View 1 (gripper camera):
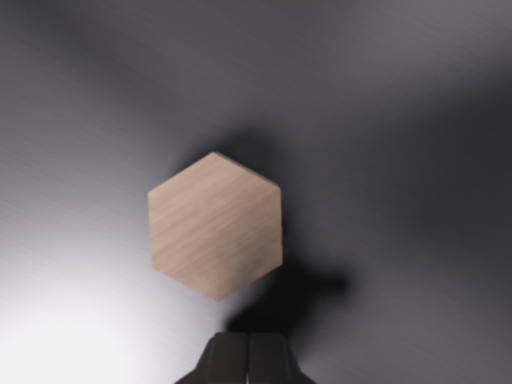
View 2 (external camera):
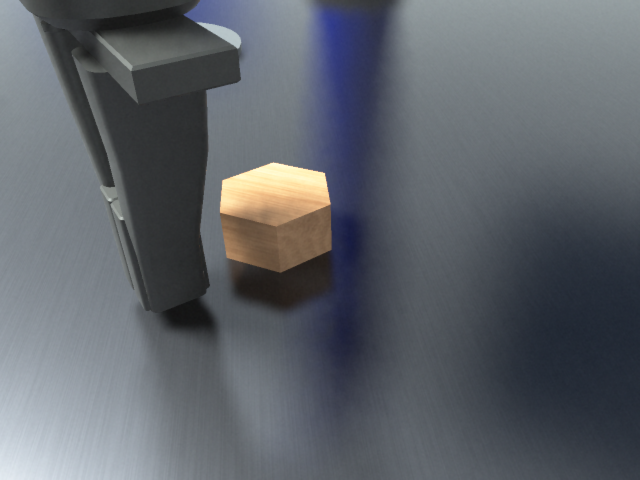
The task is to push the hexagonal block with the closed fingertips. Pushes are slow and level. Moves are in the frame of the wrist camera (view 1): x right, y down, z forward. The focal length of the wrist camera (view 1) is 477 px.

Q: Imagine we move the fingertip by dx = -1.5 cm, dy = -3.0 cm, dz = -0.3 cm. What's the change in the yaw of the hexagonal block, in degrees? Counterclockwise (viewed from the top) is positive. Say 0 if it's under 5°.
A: -29

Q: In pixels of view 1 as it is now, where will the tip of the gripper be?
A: (194, 260)

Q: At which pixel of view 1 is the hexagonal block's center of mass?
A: (218, 223)

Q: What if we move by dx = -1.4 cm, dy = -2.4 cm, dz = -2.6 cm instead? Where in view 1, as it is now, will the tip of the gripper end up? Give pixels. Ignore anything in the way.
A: (186, 300)
